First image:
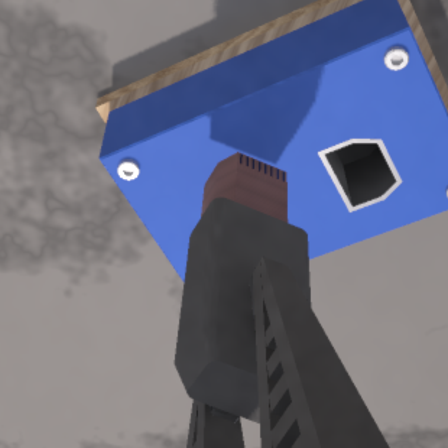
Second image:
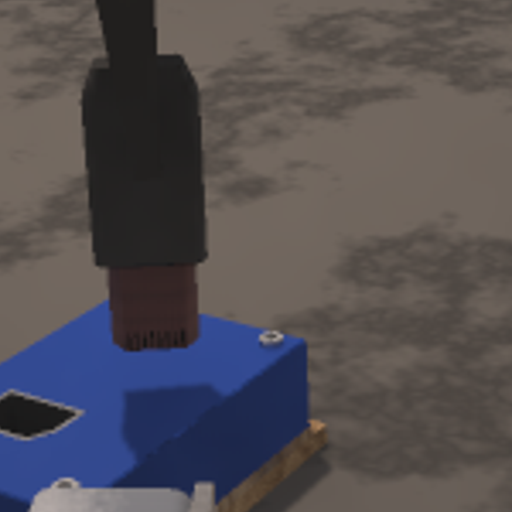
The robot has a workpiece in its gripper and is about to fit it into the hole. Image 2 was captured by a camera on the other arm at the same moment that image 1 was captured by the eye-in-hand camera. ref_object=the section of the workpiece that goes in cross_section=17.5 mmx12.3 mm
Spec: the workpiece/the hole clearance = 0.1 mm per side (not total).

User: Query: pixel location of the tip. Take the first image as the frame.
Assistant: (250, 179)
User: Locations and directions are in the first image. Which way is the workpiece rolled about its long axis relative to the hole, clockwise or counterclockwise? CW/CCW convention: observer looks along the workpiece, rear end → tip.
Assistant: counterclockwise
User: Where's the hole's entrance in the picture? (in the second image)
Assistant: (23, 416)
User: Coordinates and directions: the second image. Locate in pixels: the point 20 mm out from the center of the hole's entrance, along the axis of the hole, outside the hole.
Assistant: (10, 326)
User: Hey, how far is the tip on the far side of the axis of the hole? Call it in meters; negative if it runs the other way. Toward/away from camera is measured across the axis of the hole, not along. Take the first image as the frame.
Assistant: -0.011
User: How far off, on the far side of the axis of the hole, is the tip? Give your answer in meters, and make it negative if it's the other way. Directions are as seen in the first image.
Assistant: -0.011
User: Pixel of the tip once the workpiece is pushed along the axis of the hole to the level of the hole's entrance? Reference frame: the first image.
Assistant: (248, 150)
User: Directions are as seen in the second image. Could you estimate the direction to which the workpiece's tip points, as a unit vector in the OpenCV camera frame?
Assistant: [0.01, 0.92, 0.40]
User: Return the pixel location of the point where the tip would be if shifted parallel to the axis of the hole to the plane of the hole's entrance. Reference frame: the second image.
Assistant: (161, 390)
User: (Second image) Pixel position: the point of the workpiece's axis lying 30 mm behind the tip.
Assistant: (146, 195)
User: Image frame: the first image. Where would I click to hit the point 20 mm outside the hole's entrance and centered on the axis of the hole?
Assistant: (376, 225)
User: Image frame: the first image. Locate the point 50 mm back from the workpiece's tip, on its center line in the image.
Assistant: (243, 364)
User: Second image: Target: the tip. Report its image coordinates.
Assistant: (156, 338)
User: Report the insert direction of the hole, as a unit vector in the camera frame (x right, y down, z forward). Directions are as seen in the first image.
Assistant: [0.05, -0.47, 0.88]
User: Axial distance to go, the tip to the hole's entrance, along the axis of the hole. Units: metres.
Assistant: 0.012 m
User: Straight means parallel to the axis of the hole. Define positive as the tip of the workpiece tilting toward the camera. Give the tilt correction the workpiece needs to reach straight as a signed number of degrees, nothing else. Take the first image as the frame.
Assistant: -3
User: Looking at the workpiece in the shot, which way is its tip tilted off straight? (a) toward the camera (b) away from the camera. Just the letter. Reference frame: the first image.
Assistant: a
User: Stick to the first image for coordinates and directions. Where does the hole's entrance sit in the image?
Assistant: (362, 172)
